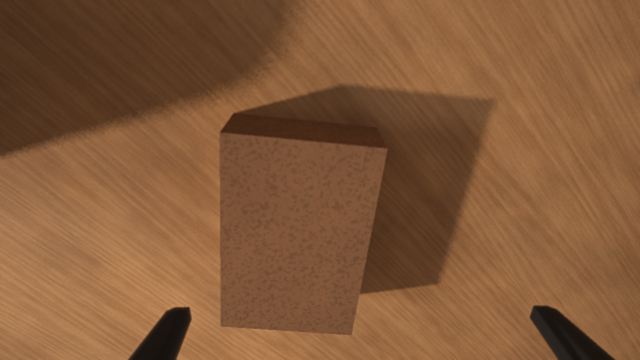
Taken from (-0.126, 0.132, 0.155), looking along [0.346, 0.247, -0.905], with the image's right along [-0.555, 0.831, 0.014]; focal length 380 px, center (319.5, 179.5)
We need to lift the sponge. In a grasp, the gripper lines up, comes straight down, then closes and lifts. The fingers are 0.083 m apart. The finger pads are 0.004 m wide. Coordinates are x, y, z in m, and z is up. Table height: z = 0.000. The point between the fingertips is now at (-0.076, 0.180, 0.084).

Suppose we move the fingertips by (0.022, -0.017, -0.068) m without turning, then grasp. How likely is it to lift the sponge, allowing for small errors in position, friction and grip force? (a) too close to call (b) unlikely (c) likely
c

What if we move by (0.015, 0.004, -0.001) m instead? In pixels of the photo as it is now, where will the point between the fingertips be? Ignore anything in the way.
(341, 351)

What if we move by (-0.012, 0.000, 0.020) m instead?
(412, 347)

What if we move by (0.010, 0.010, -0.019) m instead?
(362, 298)

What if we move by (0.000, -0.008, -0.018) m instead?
(333, 254)
